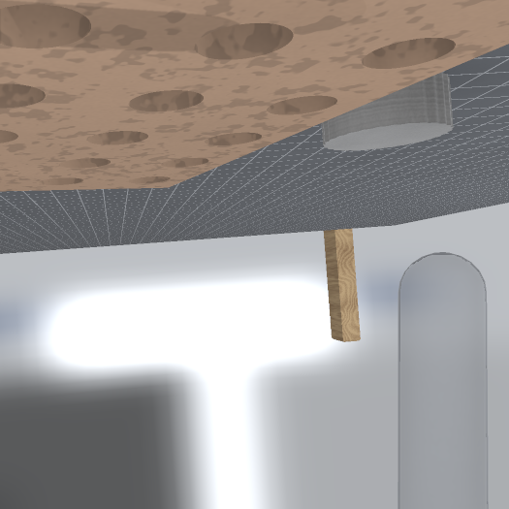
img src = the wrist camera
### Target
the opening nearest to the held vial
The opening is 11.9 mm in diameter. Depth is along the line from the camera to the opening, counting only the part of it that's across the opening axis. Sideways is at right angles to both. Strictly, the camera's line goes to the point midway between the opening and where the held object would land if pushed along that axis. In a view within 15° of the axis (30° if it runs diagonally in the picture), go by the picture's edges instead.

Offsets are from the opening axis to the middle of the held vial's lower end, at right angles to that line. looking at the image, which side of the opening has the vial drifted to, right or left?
right
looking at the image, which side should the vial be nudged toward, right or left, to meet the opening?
left
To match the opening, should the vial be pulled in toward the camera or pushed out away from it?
Pushed out
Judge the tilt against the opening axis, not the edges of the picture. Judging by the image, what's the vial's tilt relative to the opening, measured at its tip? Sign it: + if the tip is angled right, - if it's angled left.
4°
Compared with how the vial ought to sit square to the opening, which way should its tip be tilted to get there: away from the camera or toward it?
Toward it
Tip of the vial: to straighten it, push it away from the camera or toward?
Toward
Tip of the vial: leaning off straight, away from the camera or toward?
Away
